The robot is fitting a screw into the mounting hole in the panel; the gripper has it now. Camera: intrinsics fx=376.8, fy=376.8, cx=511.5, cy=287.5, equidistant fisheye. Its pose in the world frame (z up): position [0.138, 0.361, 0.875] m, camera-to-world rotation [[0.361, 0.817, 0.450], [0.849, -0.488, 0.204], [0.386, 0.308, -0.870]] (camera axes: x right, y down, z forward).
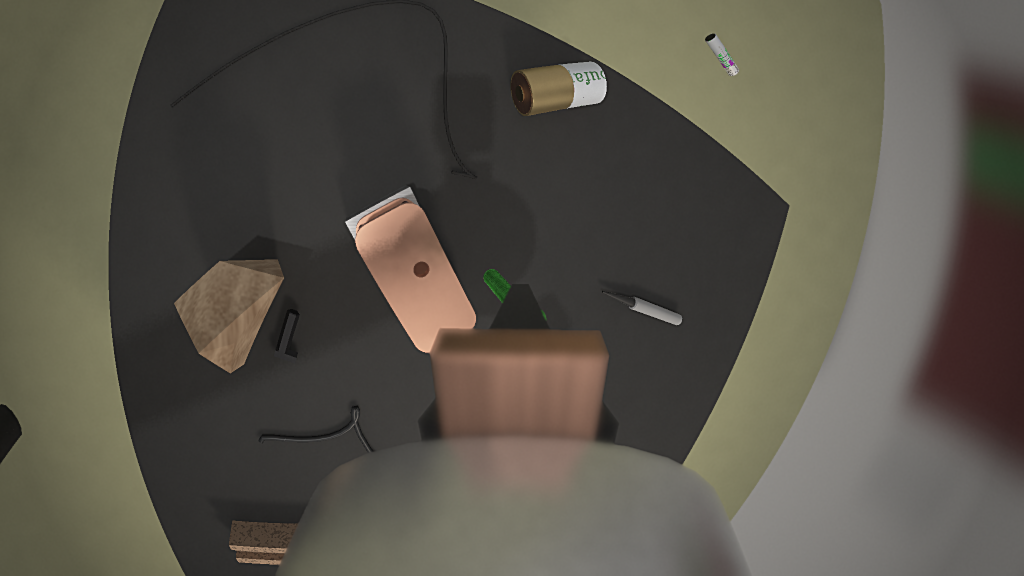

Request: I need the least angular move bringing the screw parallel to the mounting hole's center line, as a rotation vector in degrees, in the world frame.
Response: [-3, -4, 0]

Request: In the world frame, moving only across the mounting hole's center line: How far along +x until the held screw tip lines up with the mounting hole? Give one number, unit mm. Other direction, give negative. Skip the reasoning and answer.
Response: -10.2

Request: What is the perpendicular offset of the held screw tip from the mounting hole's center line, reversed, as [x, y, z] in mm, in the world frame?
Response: [-10.2, -27.7, 0.0]

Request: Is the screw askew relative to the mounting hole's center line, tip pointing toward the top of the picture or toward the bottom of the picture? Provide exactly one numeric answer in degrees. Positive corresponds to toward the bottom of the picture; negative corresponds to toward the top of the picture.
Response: -5

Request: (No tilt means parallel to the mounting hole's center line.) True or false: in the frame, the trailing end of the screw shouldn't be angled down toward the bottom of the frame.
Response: True

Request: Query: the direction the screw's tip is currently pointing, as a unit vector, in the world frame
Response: [-0.07, 0.05, -1.00]

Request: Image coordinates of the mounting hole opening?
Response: [421, 269]

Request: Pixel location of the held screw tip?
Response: [490, 276]

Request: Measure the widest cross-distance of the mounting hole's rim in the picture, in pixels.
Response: 16

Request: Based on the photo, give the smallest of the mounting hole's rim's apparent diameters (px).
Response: 15

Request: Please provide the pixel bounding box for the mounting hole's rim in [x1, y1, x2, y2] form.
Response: [413, 261, 429, 277]

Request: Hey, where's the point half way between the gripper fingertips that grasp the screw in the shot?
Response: [520, 306]

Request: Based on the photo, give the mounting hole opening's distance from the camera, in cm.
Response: 20.7 cm

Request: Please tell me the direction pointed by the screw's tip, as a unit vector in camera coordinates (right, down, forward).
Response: [-0.36, -0.39, 0.85]

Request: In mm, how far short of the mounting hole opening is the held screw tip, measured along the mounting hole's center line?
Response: 30.4 mm

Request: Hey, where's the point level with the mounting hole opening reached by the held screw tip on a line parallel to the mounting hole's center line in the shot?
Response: [472, 260]

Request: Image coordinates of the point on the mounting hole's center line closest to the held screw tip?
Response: [432, 286]
